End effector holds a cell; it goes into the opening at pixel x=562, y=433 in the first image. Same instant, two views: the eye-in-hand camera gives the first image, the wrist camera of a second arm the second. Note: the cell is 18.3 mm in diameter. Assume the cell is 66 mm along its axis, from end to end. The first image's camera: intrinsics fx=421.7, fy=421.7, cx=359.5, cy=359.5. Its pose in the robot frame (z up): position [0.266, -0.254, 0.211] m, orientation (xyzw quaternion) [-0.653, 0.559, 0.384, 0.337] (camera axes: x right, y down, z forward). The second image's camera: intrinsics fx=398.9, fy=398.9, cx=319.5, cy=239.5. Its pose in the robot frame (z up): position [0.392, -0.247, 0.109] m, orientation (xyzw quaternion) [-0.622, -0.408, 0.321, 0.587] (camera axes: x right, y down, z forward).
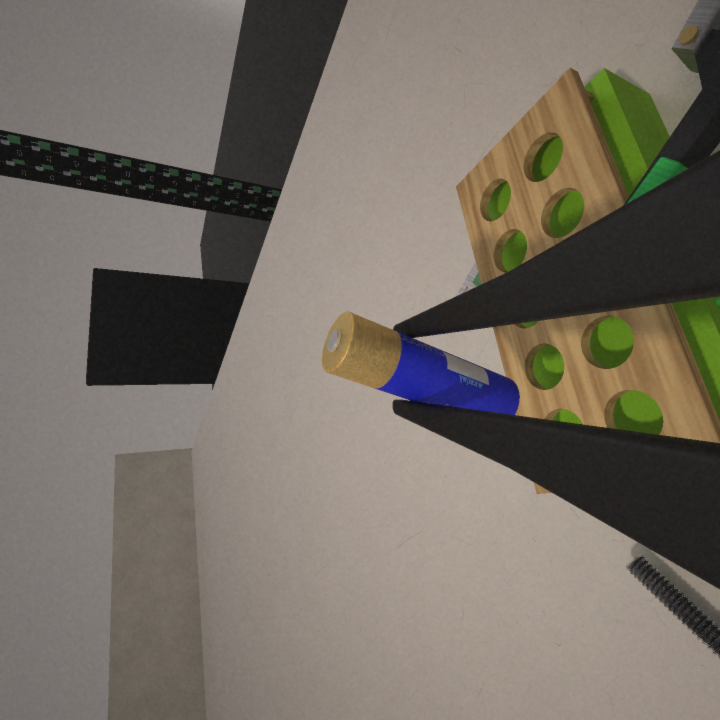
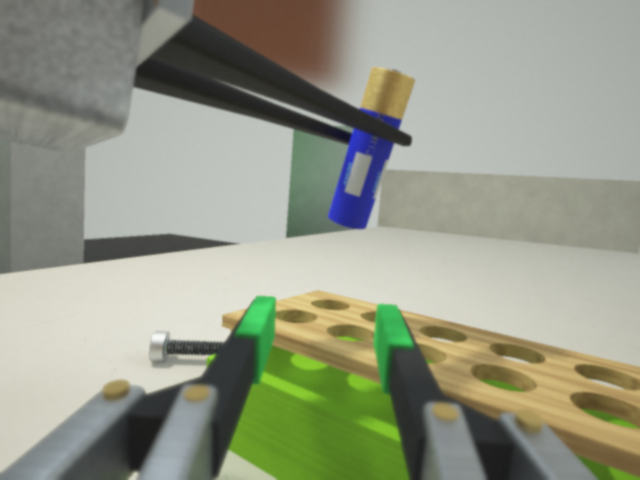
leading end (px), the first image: (498, 402)
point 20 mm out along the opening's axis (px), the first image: (529, 436)
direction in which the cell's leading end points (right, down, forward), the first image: [0.85, 0.31, 0.44]
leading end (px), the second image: (347, 222)
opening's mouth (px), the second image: (330, 304)
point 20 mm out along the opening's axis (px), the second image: (333, 265)
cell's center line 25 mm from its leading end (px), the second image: (363, 169)
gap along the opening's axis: 43 mm
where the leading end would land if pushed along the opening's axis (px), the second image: (339, 314)
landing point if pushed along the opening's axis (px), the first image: (577, 398)
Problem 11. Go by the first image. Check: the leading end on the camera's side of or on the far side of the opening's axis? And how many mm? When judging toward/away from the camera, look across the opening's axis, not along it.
9 mm to the camera's side
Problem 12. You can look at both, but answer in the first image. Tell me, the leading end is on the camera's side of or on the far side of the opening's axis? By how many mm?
9 mm to the camera's side
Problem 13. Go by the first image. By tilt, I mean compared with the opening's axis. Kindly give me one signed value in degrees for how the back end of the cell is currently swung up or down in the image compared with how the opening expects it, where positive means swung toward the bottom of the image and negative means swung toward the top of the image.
-17°
